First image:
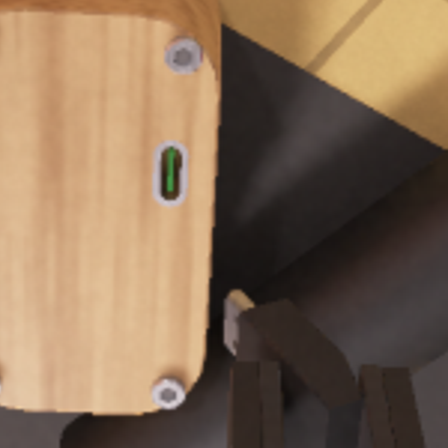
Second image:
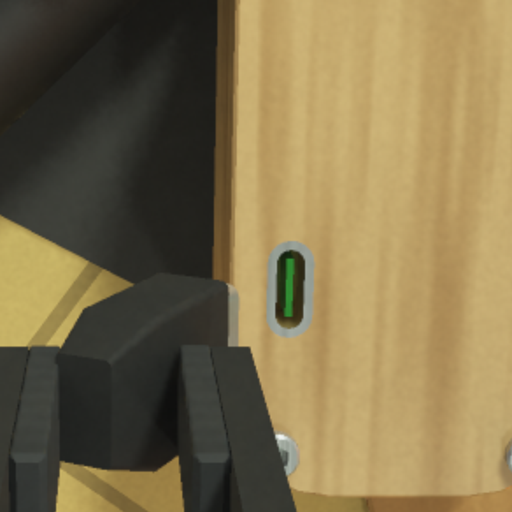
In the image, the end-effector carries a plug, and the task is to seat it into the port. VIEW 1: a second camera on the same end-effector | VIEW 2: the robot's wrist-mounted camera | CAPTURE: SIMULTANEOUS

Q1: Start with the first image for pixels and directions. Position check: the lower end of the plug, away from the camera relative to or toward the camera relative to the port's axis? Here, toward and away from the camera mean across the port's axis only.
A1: away
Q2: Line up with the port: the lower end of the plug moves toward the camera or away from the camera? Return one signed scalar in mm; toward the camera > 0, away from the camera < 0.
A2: 5
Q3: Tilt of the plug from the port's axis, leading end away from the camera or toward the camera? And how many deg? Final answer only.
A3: toward, 1°
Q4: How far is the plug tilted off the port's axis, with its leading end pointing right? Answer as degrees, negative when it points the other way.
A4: -28
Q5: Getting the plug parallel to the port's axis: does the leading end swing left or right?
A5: right
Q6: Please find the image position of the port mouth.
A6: (170, 173)
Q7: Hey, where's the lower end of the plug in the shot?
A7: (232, 316)
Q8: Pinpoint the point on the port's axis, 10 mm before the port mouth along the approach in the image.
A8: (168, 206)
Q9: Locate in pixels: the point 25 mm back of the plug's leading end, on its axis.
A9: (338, 429)
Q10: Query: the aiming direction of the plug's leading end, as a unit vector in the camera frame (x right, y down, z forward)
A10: [-0.49, -0.38, 0.79]
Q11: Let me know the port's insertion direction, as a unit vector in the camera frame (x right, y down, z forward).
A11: [-0.02, -0.41, 0.91]
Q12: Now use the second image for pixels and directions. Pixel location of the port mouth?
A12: (290, 289)
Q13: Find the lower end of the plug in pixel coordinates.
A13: (226, 327)
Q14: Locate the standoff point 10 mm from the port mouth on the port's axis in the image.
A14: (300, 313)
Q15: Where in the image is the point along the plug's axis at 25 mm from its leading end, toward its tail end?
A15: (90, 407)
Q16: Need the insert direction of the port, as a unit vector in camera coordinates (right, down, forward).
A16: [0.00, -0.29, 0.96]
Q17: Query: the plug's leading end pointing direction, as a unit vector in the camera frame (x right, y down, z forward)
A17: [0.47, -0.26, 0.84]
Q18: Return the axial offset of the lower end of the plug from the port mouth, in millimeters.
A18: 30 mm
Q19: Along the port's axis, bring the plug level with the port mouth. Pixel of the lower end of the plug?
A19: (208, 250)
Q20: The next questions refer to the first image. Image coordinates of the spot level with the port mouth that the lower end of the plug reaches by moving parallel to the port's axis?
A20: (230, 203)
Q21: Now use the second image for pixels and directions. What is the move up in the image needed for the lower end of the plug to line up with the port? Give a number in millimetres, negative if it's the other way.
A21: -4
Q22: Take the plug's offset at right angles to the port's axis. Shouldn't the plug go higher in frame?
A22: No
